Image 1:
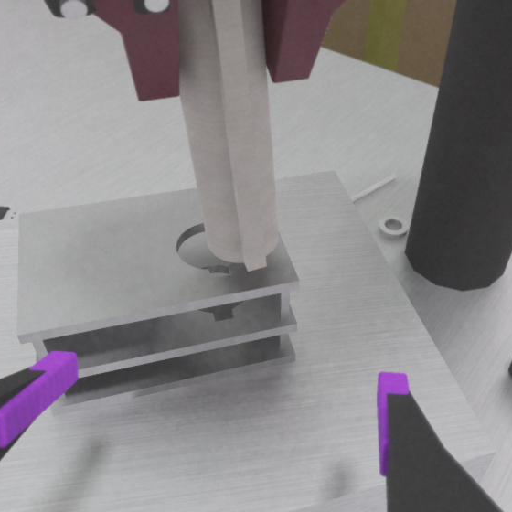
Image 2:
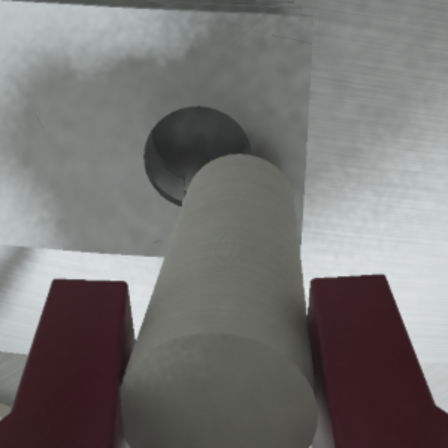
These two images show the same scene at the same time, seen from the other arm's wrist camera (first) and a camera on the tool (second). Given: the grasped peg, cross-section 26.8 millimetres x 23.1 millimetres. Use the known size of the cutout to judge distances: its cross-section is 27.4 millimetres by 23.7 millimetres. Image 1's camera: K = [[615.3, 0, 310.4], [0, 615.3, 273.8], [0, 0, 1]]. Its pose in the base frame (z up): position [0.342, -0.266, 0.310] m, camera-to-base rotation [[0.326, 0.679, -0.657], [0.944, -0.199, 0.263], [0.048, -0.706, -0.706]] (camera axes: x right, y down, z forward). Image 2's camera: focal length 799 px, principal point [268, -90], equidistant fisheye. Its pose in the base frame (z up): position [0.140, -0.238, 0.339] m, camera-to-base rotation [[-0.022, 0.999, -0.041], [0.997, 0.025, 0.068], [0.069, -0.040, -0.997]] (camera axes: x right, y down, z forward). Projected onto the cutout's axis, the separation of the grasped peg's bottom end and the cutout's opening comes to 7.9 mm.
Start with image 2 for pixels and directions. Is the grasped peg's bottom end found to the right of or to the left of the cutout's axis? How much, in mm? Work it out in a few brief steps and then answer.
Tip at [240, 206], cutout at [197, 158]
Gap along the axis ≈ 7.9 mm
Pushed straight in, it lands at [238, 194]
Its miss has a component of 39.8 px to the right
Scale that way ≈ 4.58 px/mm
Offset = 39.8 / 4.58 = 8.7 mm
So: 8.7 mm right
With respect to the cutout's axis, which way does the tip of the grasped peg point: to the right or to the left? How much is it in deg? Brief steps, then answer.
Tip at [240, 206]
50 mm back along its center line: [229, 306]
If it were straight, that would be at [251, 309]
The difference has a component of 22.5 px to the left
At about 6.66 px/mm, that's 22.5 / 6.66 = 3.4 mm
Its back end leans asin(3.4 / 50) = 4° that way, so its tip points to the right
So: 4 degrees right
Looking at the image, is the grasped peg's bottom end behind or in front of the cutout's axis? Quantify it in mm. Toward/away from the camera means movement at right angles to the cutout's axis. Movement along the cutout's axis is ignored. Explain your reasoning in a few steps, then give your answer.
Image 2: tip at [240, 206], cutout at [197, 158]
Image 1: tip at [243, 237], cutout at [211, 244]
Let g be the gap along the axis, d the offset away from image 2's camera, and s the offset to the right in image 2
s ≈ 8.7 mm
In image 2 it looks 9.5 mm out along the axis: 0.27 g + 0.96 d - 0.09 s = 9.5
In image 1 it looks 1.5 mm out along the axis: 0.74 g - 0.66 d + 0.13 s = 1.5
Solving: g = 8.0 mm, d = 8.5 mm
So: 8.5 mm behind
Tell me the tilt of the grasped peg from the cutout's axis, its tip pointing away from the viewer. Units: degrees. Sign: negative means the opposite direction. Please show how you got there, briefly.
If it were straight, the grasped peg would be seen about 19° from end-on
It's seen about 18° from end-on
Its back end leans 19 - 18 = 1° toward the viewer, so its tip points away from the viewer
So: 1
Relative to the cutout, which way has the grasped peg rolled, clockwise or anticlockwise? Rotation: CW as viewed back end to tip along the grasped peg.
Anticlockwise
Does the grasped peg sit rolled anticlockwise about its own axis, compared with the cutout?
Yes
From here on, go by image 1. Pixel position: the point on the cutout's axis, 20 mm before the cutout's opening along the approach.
[207, 197]
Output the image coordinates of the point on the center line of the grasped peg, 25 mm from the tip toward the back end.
[235, 174]
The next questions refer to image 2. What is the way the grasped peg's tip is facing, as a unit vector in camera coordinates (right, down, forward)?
[0.00, 0.05, 1.00]
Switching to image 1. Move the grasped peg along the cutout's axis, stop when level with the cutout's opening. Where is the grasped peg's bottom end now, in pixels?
[244, 255]
